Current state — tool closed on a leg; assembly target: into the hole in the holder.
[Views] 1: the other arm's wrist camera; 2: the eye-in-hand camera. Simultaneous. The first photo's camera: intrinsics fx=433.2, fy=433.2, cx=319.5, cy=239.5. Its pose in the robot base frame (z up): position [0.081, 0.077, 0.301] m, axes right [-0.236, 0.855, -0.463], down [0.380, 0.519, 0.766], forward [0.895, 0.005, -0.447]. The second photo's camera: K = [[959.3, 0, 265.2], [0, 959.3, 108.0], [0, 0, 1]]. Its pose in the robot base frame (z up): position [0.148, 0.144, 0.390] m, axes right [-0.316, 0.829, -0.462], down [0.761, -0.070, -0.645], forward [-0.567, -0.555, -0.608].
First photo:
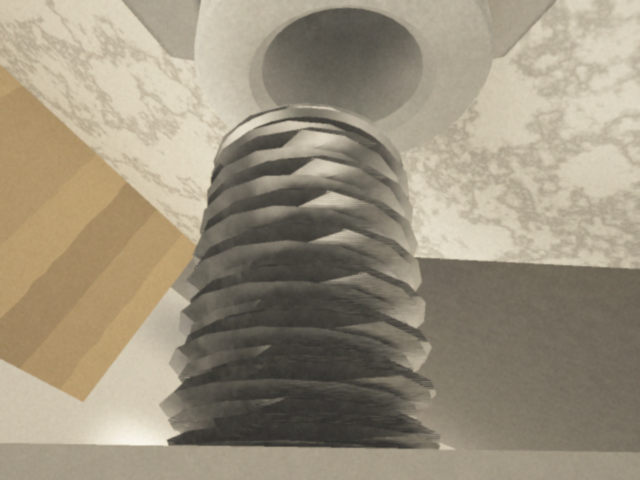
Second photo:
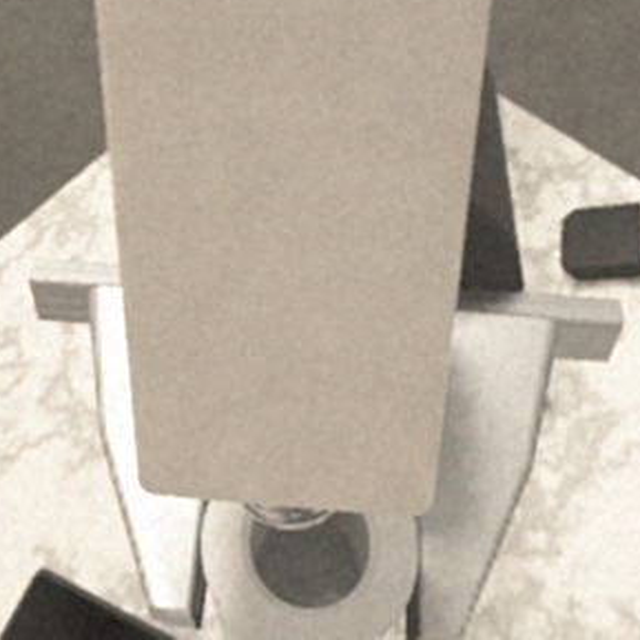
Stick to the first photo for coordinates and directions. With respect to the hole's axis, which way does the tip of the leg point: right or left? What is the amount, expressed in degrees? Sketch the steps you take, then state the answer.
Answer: Tip at x=309, y=175
10 mm back along its center line: x=305, y=281
If it were straight, that would be at x=308, y=291
The difference has a component of 1.2 px left
At about 13.82 px/mm, that's 1.2 / 13.82 = 0.1 mm
Its rear end leans asin(0.1 / 10) = 1° that way, so its tip points right
Answer: 1° right

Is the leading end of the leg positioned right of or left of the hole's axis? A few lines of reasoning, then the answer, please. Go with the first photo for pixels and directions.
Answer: Tip at x=309, y=175, hole at x=342, y=87
Gap along the axis ≈ 13.9 mm
Pushed straight in, it lands at x=311, y=50
Its miss has a component of 30.6 px left
Scale that way ≈ 9.91 px/mm
Offset = 30.6 / 9.91 = 3.1 mm
Answer: left

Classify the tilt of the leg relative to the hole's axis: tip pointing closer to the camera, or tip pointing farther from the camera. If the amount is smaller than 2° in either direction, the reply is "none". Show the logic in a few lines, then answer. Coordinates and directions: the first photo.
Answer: If it were straight, the leg would be seen about 59° from end-on
It's seen about 47° from end-on
Its rear end leans 59 - 47 = 12° closer to the camera, so its tip points farther from the camera
Answer: farther

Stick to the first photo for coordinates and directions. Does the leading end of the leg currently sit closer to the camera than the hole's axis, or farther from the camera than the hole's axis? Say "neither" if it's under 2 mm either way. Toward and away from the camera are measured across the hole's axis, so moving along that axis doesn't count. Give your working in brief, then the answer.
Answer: The first photo: tip at x=309, y=175, hole at x=342, y=87
The second photo: tip at x=290, y=473, hole at x=309, y=539
Let g be the gap along the axis, d the offset away from the first photo's camera, and s the offset to the right in the first photo
s ≈ -3.1 mm
In the first photo it looks 6.9 mm out along the axis: 0.74 g + 0.67 d + 0.03 s = 6.9
In the second photo it looks 7.6 mm out along the axis: 0.22 g - 0.97 d + 0.07 s = 7.6
Solving: g = 13.9 mm, d = -4.9 mm
Answer: closer
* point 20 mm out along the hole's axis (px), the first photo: x=346, y=264
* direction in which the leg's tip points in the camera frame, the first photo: [0.01, -0.83, 0.56]
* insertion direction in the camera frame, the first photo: [0.00, -0.92, 0.39]
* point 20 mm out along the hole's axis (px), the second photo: x=313, y=500
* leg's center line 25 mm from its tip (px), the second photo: x=292, y=365
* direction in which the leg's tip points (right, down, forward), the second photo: [0.01, 0.75, 0.67]
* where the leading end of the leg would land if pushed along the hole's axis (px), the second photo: x=289, y=501
